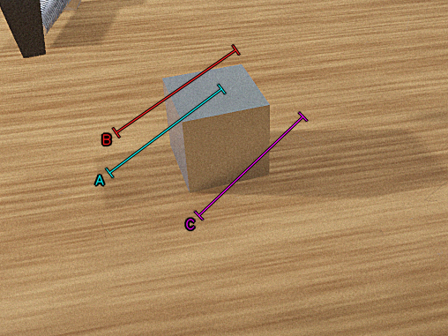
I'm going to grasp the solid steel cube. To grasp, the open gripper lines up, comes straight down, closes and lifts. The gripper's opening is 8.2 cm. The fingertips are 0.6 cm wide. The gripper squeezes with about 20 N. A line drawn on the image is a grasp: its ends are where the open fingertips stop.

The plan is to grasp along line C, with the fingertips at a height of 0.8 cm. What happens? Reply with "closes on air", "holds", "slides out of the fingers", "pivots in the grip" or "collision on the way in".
slides out of the fingers
